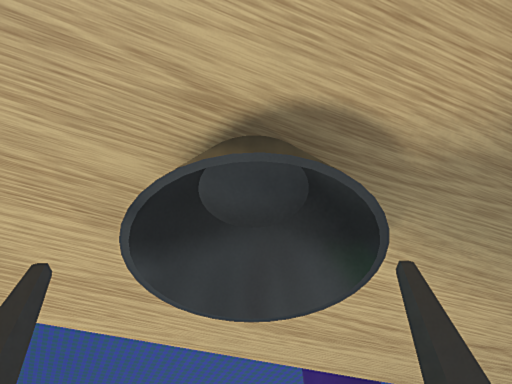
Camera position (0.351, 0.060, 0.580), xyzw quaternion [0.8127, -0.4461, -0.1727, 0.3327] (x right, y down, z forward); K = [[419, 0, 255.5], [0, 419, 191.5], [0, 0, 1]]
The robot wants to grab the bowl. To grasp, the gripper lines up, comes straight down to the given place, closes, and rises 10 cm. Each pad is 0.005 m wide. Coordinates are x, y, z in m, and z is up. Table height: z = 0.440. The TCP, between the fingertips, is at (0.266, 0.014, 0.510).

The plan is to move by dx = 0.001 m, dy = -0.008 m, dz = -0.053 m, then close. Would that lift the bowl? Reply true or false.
false

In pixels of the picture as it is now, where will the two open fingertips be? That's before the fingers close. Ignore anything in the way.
(121, 156) and (377, 156)

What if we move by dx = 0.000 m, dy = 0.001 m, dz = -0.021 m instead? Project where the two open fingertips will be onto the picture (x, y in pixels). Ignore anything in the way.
(70, 210) and (378, 209)

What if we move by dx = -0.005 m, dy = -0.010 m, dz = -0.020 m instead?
(97, 233) and (391, 231)

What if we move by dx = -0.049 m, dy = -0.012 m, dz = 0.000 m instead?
(47, 347) and (319, 344)

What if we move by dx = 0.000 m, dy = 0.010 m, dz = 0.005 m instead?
(4, 271) and (376, 269)
